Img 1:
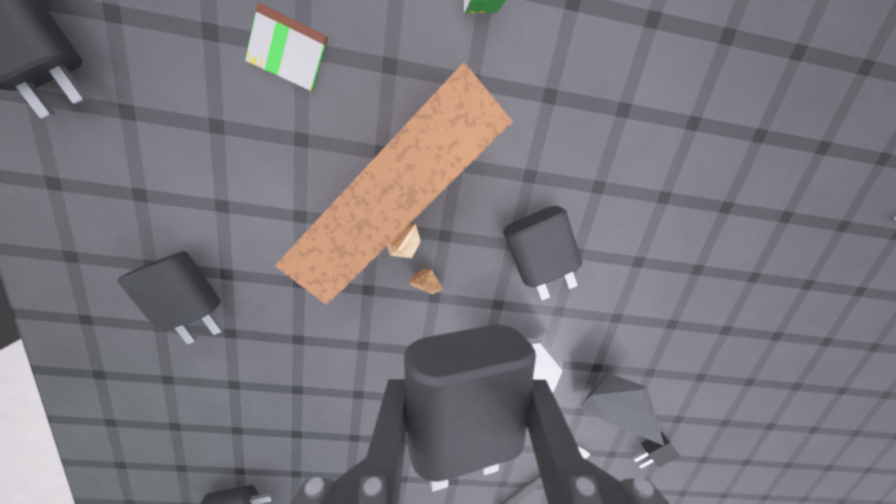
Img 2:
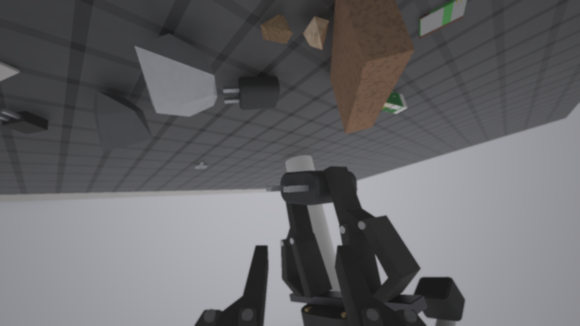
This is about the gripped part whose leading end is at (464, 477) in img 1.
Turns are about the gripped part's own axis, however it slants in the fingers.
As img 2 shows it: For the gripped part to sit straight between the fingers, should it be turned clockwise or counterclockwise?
counterclockwise

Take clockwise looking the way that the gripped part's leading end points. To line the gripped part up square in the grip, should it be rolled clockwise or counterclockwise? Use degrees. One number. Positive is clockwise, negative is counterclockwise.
+18

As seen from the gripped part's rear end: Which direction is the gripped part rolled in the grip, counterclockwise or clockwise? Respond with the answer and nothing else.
counterclockwise
